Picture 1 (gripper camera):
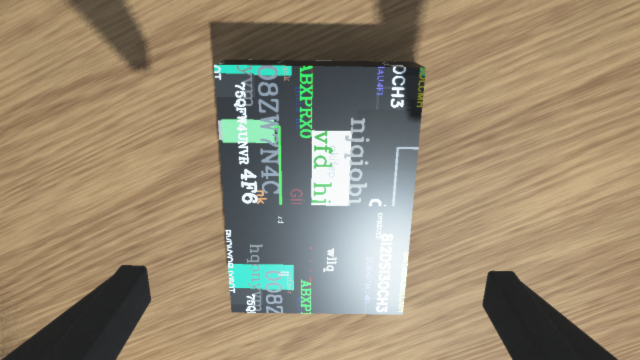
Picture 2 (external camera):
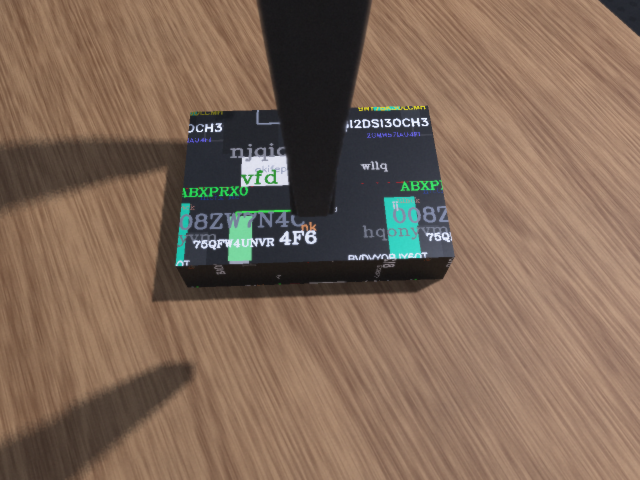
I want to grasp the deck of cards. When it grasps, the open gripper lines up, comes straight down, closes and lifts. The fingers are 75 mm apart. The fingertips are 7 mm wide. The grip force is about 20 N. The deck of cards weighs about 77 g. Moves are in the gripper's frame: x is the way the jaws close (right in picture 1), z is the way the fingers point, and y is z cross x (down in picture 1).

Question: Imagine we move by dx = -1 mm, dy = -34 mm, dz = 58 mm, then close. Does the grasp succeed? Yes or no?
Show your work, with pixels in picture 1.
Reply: Open fingertips: [199, 91] and [432, 94]
Their height above the table: 9 mm
Way in: clear.
The fingers overlap it by 9 mm from their tips.
Width at the pads: 61 mm
Once gripped, the pads press on it head-on.
Weight: about 77 g
Center of mass: [318, 193], 35 mm horizontally from the middle of where it's gripped
The pads can hold that.
Answer: Yes
